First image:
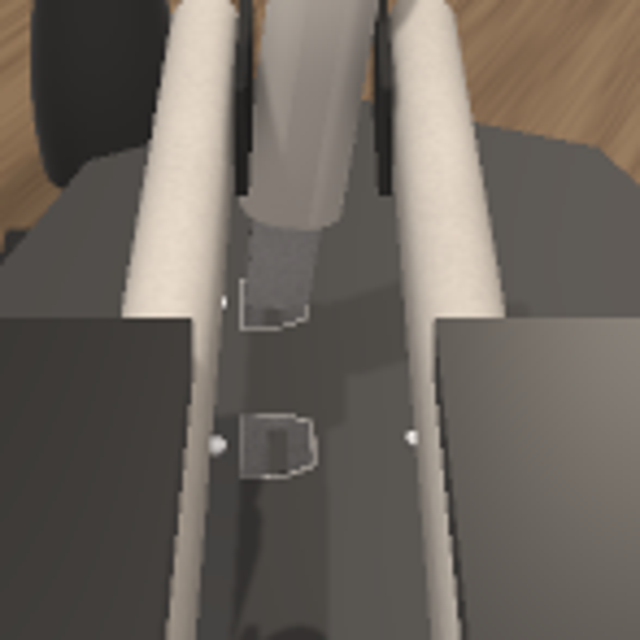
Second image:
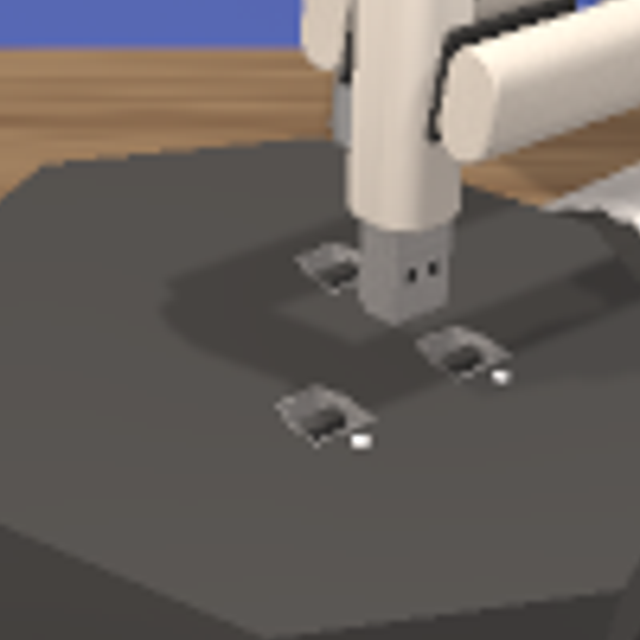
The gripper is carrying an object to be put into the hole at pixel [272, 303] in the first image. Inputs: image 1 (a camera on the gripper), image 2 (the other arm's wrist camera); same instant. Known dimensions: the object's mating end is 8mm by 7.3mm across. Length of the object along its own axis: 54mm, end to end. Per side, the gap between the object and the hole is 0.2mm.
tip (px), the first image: (276, 286)
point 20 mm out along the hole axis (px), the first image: (270, 169)
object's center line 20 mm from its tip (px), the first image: (299, 141)
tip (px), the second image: (398, 304)
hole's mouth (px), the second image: (321, 413)
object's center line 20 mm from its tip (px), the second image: (406, 146)
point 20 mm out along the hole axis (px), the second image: (344, 271)
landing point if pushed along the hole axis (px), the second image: (383, 382)
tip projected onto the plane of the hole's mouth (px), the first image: (277, 362)
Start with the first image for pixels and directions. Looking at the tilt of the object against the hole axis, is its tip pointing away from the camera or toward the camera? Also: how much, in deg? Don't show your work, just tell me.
1° toward
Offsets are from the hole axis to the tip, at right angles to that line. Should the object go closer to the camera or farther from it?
Farther
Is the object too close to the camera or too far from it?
Too close
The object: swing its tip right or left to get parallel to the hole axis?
right
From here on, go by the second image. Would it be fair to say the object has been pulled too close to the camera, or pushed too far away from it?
pushed
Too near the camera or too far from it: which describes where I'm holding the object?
Too far from it.
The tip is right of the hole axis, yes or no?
yes
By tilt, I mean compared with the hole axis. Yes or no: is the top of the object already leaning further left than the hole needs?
yes
